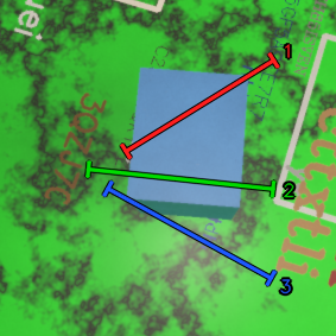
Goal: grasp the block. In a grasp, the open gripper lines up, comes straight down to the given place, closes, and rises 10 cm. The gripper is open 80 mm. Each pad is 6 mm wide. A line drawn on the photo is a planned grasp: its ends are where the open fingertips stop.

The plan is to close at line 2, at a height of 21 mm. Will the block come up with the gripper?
Yes
